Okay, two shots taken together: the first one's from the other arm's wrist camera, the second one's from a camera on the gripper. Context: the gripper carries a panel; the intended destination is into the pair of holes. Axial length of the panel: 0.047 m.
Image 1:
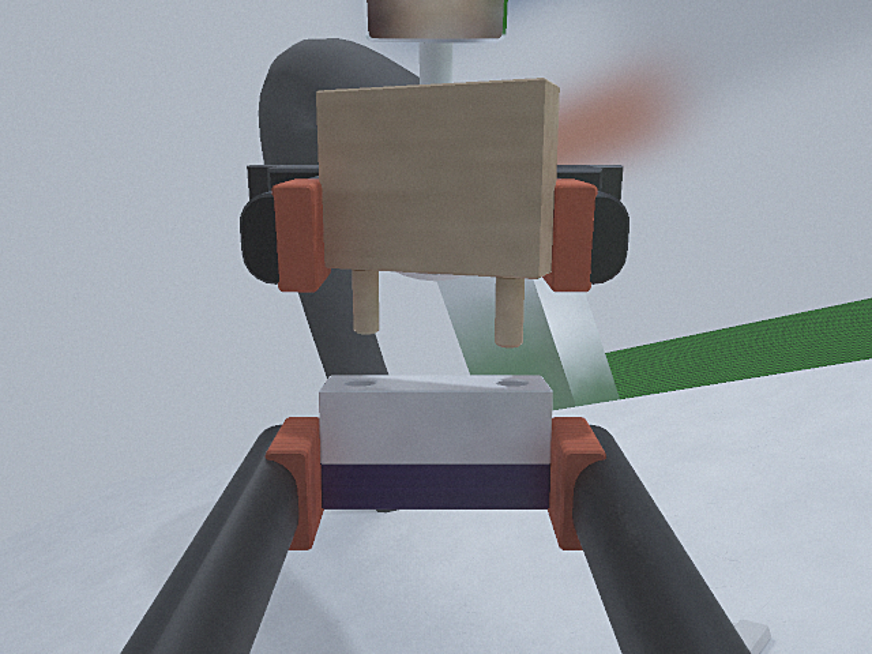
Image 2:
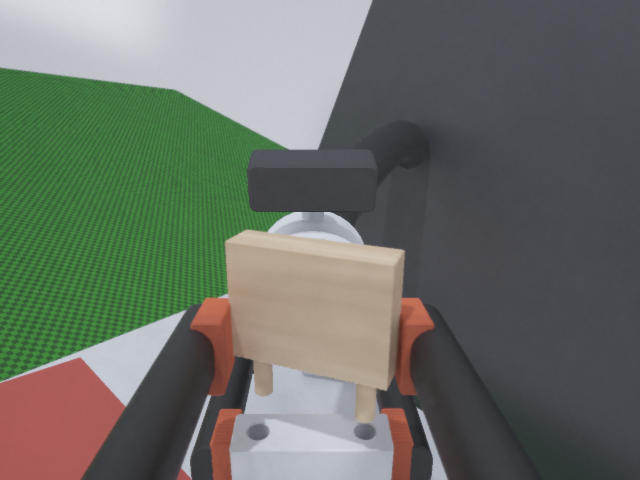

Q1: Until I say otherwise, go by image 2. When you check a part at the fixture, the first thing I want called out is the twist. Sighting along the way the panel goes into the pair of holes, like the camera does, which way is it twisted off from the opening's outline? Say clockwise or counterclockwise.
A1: clockwise

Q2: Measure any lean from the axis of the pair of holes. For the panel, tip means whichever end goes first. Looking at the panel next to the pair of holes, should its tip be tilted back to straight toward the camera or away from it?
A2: Its tip should be tilted back away from the camera.

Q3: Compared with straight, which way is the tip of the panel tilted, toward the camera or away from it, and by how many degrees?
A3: Toward the camera, 4°

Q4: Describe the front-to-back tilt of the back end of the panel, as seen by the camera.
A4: Leaning away from the camera

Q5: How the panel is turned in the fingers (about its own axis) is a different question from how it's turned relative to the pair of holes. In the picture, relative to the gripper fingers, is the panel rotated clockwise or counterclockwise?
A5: It's rotated clockwise.
